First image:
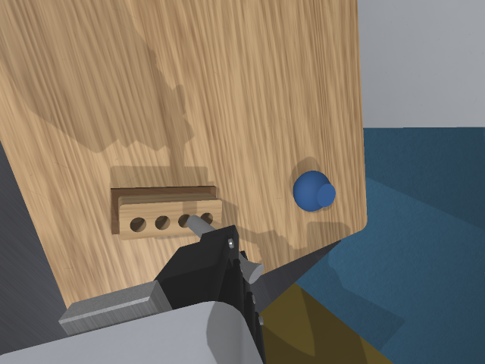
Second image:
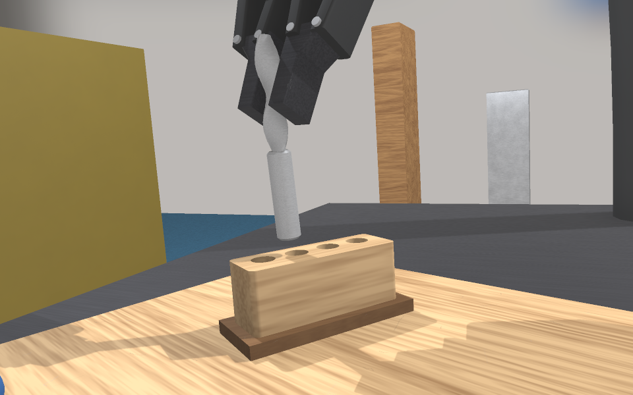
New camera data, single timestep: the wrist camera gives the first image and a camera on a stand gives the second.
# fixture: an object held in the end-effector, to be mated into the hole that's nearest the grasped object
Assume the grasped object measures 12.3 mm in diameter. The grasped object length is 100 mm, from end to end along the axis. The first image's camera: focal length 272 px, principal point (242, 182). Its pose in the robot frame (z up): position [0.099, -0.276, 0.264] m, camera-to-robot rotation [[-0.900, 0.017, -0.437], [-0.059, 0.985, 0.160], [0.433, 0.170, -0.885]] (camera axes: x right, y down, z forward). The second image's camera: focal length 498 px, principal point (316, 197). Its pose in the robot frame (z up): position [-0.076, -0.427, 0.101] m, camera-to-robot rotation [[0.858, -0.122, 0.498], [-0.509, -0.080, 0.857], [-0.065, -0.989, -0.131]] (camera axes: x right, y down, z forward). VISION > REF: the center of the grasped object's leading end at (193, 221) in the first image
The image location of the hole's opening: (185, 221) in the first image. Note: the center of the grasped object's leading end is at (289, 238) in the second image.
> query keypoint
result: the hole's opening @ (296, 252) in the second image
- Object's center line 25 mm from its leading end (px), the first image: (204, 230)
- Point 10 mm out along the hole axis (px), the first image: (188, 224)
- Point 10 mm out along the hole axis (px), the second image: (295, 233)
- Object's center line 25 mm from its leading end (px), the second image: (283, 190)
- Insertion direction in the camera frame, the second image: [0.06, 0.99, 0.13]
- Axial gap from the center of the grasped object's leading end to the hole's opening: 8.8 mm
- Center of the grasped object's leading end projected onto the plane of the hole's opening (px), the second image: (290, 254)
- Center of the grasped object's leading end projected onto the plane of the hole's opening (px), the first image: (190, 218)

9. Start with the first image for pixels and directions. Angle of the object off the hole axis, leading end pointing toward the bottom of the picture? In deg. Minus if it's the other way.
1

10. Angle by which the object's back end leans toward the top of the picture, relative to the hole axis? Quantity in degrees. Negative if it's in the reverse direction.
1

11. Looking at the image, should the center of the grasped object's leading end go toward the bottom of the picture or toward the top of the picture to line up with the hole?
Down

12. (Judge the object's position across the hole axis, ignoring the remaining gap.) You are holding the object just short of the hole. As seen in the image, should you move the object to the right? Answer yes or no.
No

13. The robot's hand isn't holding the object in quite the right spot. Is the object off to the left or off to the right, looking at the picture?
It's off to the right.

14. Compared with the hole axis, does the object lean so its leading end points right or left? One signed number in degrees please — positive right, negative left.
-4

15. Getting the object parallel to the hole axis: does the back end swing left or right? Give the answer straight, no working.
Left

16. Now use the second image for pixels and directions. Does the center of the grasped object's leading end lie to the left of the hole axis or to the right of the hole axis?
Left

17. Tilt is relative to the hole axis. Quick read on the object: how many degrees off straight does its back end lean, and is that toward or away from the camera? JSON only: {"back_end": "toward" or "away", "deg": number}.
{"back_end": "toward", "deg": 3}
